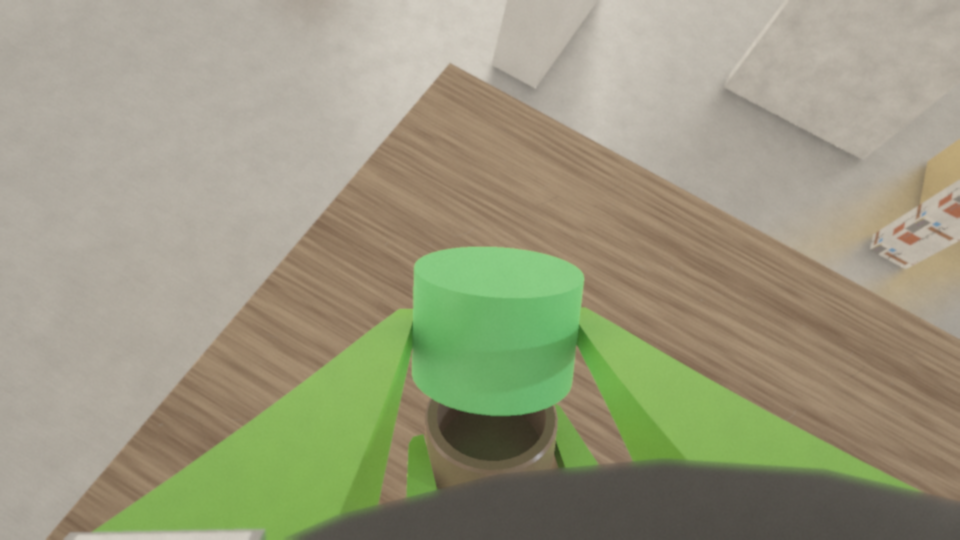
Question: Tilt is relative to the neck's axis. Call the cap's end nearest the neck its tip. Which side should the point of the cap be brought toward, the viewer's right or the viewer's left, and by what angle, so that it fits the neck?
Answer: The viewer's right, 1.9°
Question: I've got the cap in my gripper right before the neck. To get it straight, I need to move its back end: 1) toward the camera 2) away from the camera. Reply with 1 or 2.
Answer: 1
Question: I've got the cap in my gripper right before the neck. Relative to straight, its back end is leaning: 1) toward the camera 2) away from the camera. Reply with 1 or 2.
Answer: 2
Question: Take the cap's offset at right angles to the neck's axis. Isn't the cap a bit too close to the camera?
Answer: No
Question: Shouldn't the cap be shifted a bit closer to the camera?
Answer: Yes
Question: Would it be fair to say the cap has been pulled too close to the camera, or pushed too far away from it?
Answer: pushed
